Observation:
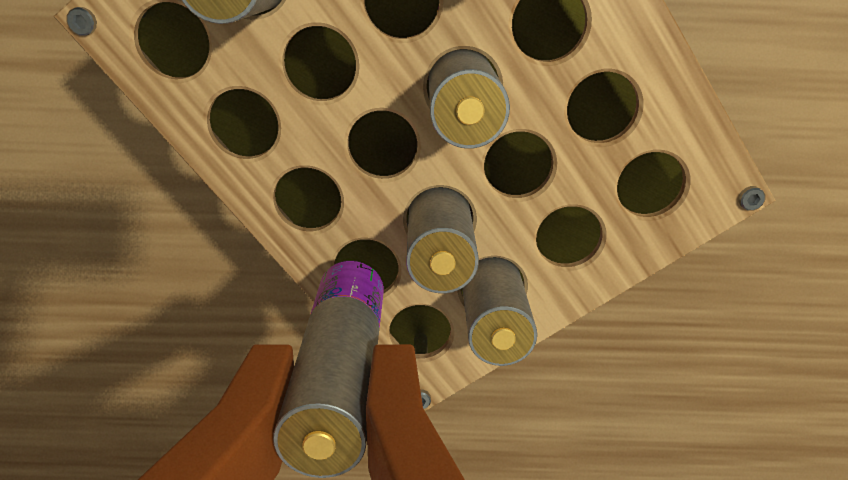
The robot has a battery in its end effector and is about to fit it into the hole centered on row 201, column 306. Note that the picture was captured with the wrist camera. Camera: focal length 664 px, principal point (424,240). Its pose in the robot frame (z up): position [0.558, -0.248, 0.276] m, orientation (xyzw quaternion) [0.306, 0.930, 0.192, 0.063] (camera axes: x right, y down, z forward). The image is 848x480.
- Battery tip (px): (351,289)
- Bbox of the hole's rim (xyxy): [272, 168, 340, 232]
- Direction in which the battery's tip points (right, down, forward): [0.00, -0.40, 0.92]
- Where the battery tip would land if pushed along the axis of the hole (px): (355,272)
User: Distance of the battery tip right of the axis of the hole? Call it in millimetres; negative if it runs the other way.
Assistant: 20
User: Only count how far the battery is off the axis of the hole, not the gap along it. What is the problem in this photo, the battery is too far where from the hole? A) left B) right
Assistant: B
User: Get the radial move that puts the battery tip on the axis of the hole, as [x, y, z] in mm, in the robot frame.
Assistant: [-3.1, -26.1, 0.0]
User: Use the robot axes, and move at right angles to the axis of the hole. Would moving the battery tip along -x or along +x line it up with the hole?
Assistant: -x
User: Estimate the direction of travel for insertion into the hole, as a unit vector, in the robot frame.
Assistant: [0.00, 0.00, -1.00]
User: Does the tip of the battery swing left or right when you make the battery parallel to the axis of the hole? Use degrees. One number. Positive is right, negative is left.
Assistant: 0
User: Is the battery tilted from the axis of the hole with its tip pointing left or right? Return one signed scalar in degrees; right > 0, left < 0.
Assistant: 0
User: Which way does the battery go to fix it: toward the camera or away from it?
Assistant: Toward the camera, 17 mm.
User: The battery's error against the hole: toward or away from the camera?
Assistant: Away
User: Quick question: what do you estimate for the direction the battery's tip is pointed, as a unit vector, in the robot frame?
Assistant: [0.00, 0.00, -1.00]
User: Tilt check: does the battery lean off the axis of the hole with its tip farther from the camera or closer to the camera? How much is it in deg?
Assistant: 0 degrees
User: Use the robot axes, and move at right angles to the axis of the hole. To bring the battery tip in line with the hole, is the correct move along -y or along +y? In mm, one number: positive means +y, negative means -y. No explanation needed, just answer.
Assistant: -26
